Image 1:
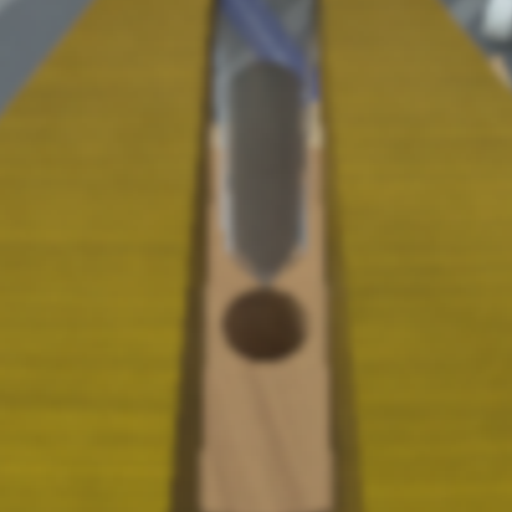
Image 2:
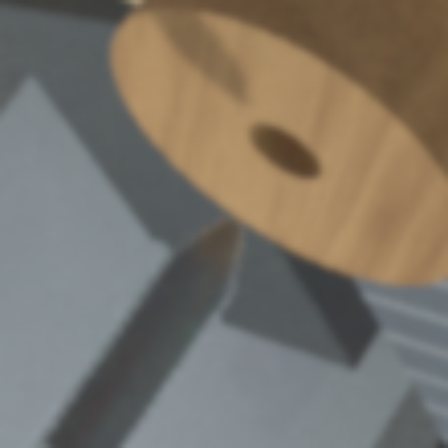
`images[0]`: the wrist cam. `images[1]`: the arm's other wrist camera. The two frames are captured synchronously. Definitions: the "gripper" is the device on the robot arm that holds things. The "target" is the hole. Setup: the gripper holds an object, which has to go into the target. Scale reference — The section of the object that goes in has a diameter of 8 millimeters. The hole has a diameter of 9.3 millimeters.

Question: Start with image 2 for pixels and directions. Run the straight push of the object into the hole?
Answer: Yes. It's lined up and straight, so slide it straight in.
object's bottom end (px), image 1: (265, 277)
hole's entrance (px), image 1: (265, 324)
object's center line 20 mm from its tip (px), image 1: (266, 165)
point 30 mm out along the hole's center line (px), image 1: (265, 163)
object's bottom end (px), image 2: (237, 220)
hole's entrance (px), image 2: (284, 151)
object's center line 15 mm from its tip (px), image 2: (161, 331)
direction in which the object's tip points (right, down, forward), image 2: [0.55, -0.79, 0.27]
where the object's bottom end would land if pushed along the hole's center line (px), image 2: (284, 151)
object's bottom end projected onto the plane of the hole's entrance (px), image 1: (265, 325)
